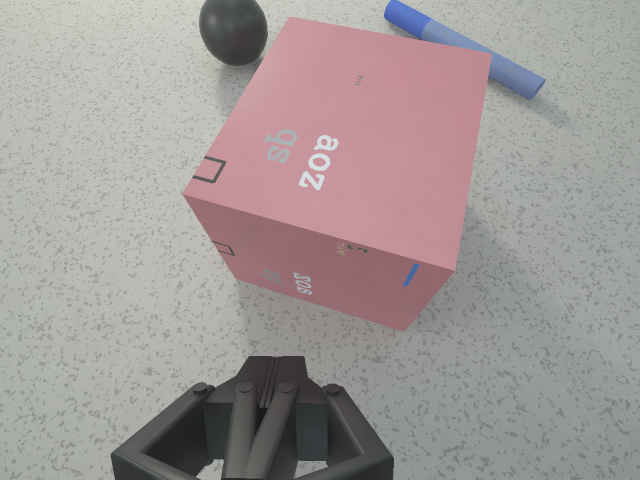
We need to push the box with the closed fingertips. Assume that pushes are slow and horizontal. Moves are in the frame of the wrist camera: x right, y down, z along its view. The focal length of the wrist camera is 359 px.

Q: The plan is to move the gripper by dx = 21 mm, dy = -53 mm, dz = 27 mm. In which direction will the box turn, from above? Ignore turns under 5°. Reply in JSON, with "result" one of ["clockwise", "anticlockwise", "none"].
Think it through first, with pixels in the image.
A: The push goes from [277, 381] to [327, 247].
In the image, it goes mostly up.
The center of mass is at [348, 179].
The push's line passes through the center of mass.
Pushing up, through the center of mass, slides it with almost no turn.
Answer: {"result": "none"}
